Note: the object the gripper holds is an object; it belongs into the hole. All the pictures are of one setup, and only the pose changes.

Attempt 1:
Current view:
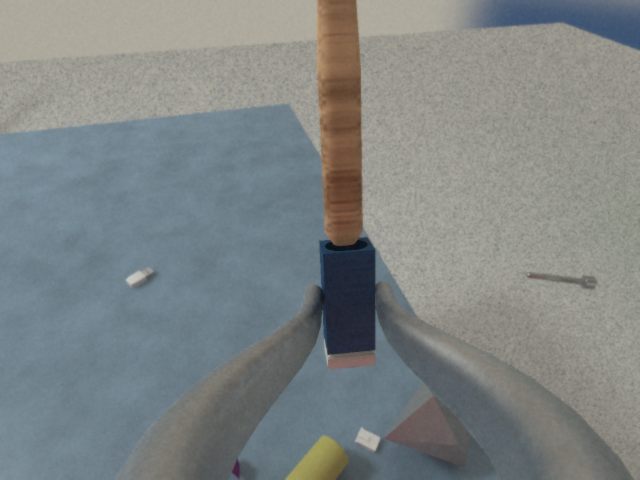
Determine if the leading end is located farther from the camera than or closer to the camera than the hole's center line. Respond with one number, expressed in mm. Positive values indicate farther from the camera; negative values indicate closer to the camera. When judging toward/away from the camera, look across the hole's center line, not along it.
1.6
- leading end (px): x=344, y=242

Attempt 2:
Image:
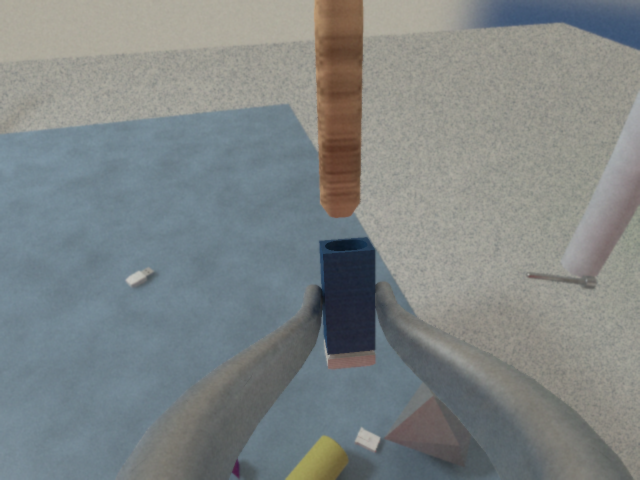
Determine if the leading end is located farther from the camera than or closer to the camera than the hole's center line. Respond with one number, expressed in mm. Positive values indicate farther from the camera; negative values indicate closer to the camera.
-1.6
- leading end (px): x=340, y=214

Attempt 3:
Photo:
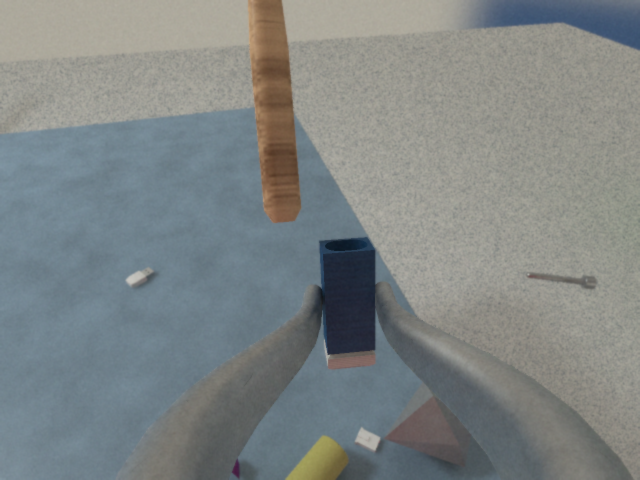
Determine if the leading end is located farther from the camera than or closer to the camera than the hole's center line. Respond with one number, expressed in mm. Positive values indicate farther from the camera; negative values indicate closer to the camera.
5.4
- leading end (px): x=283, y=221

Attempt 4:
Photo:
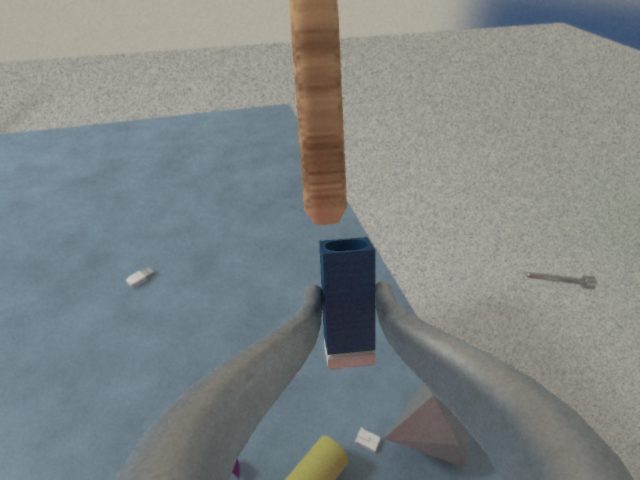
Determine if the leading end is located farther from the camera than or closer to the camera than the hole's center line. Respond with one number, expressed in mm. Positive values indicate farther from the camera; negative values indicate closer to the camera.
-10.9
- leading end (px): x=326, y=222

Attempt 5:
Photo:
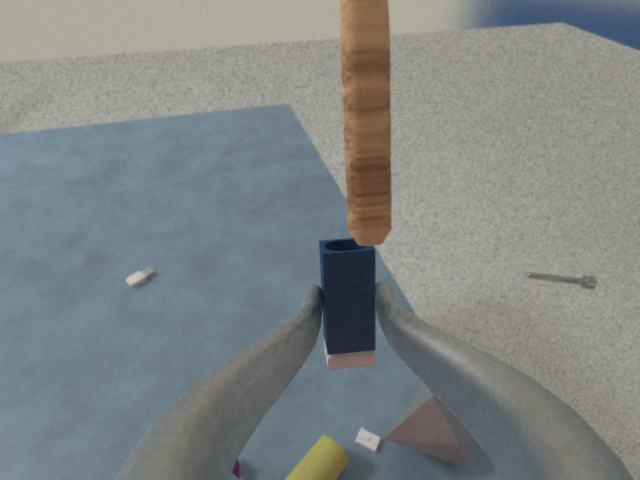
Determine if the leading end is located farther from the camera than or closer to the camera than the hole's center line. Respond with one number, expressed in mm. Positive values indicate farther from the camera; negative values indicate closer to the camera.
-14.1
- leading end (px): x=370, y=242

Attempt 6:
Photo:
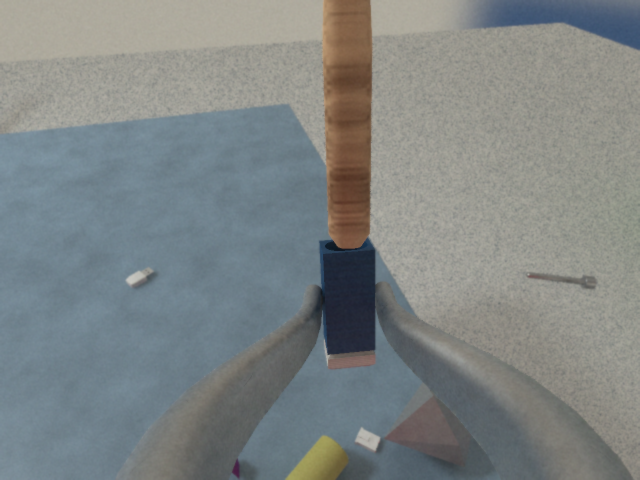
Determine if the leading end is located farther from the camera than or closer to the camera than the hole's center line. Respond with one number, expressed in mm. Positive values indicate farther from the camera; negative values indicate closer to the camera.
-8.9
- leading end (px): x=349, y=244

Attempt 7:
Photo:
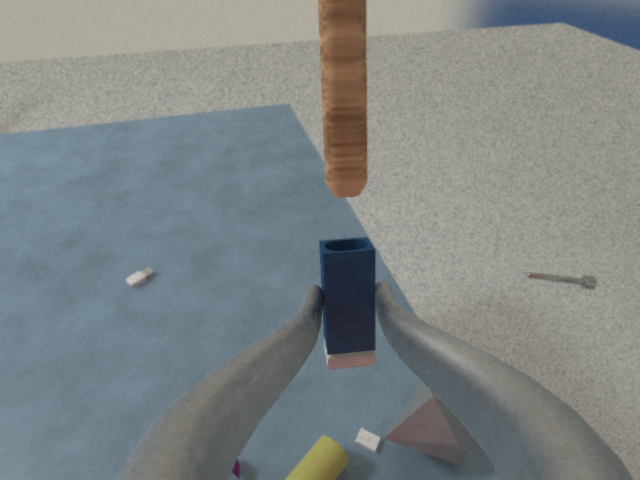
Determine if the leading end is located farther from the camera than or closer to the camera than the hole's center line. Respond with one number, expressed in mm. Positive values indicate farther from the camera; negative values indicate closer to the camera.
-7.0
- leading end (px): x=346, y=195

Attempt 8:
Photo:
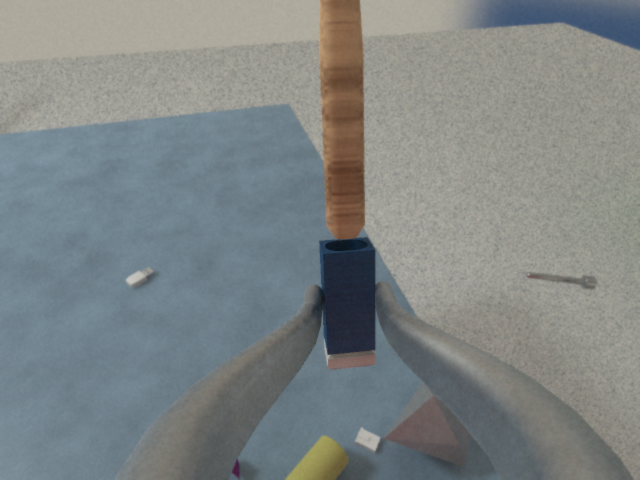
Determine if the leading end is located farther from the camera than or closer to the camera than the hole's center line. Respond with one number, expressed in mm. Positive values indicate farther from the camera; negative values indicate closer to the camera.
0.0
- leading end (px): x=346, y=236
